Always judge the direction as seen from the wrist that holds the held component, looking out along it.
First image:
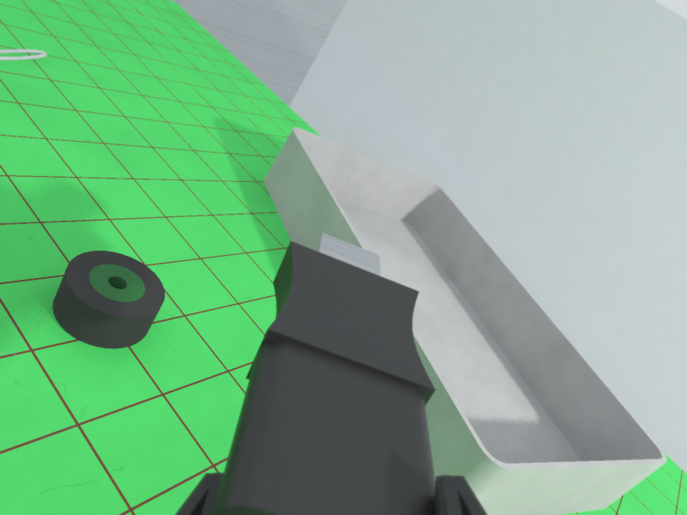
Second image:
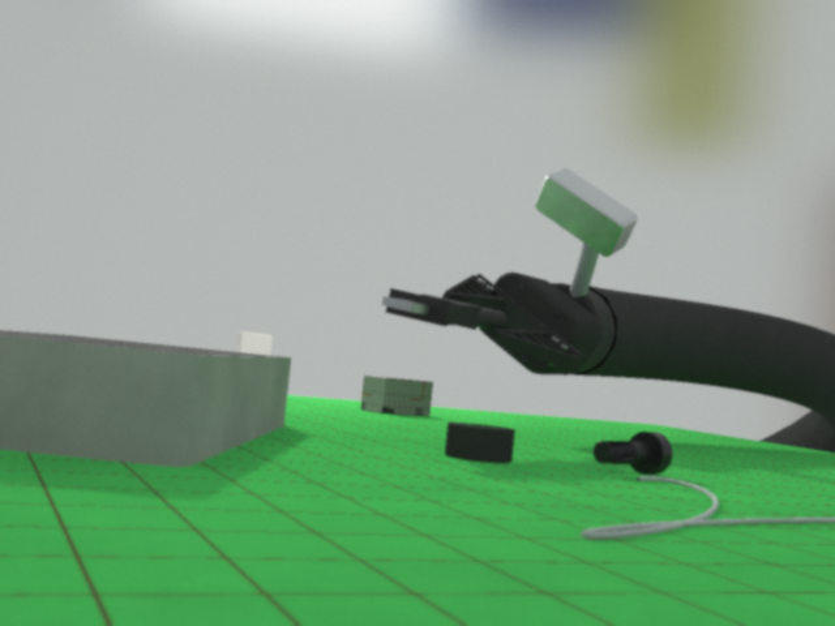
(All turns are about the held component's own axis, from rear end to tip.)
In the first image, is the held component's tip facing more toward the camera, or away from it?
away
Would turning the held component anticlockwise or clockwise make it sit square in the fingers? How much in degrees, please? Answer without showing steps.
anticlockwise, 24 deg
